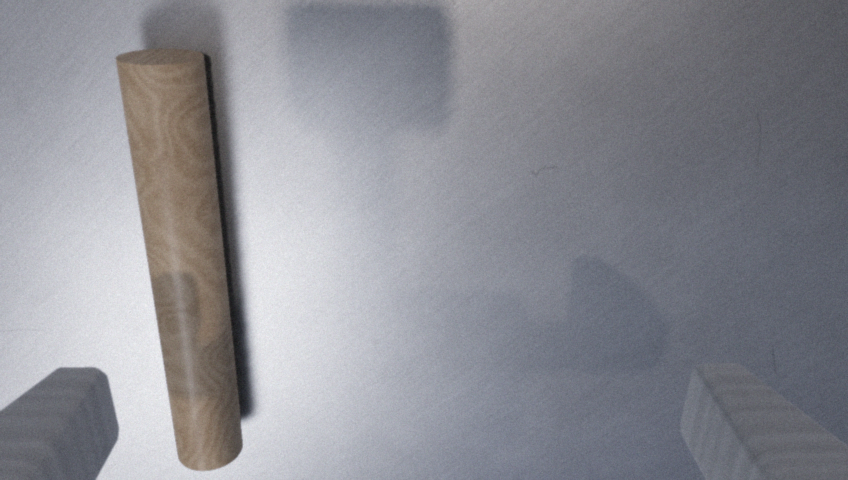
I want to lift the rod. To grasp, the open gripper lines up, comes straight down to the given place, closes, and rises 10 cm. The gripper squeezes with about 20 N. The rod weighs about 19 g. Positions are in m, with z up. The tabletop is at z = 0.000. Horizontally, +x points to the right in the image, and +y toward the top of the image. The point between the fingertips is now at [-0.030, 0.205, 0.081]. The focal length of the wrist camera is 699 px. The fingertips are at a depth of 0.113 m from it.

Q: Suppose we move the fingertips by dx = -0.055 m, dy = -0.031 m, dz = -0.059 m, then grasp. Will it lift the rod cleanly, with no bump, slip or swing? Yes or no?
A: No

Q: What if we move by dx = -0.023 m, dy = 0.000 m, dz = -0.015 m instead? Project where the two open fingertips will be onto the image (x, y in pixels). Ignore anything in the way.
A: [17, 348] and [531, 346]
